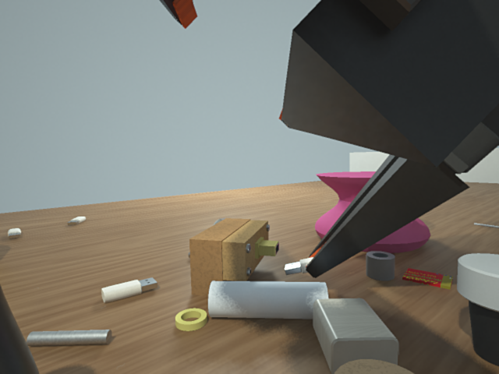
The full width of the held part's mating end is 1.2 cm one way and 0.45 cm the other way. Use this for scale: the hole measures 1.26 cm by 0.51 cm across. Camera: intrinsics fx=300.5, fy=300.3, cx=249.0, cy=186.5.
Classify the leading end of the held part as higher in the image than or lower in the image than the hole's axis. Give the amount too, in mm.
lower, 15.7 mm
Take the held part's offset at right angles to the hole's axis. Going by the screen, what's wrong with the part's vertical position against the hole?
It's low
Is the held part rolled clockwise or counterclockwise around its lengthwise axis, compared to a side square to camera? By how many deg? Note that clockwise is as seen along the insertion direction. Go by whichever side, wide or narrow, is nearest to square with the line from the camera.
Hard to tell from this view: probably between 10° counterclockwise and 39° counterclockwise. I'd look again from closer, or from another side.
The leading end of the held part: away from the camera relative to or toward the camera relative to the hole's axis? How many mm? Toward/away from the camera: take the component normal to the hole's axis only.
Unclear from this view: probably between 16.0 mm toward and 2.0 mm away. A closer look or another angle would help.
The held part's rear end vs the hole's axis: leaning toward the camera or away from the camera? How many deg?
away, 2°
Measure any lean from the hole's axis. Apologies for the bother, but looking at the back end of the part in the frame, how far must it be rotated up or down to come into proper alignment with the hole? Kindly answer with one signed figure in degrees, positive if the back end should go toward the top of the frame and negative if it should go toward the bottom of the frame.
-16°
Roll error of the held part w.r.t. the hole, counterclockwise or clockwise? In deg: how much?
Unclear from this view: probably between 24° clockwise and 5° counterclockwise. I'd look again from closer, or from another side.
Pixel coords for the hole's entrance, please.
[277, 248]
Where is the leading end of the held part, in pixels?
[285, 269]
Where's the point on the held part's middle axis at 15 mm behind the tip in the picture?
[304, 265]
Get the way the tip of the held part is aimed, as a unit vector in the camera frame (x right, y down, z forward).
[-0.95, 0.25, 0.18]
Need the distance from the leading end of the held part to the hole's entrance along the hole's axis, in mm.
7.6 mm
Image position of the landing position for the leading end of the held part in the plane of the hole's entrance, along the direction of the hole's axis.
[275, 269]
